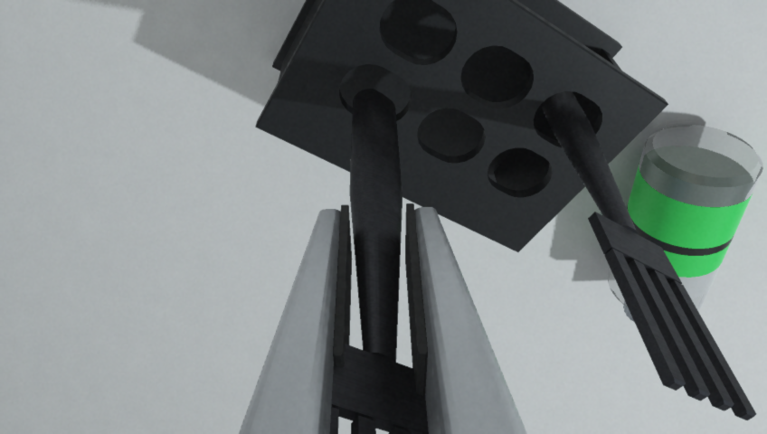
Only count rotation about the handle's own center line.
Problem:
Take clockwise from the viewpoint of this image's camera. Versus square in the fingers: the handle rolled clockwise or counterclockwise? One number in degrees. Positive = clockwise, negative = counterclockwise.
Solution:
32
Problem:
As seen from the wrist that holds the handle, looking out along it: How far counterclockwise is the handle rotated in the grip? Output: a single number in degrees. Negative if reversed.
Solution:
-32
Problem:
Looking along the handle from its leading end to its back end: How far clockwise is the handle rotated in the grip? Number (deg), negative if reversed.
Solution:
-32
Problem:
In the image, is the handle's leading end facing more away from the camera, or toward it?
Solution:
Away
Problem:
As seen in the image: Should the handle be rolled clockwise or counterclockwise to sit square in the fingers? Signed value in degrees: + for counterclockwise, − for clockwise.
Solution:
32
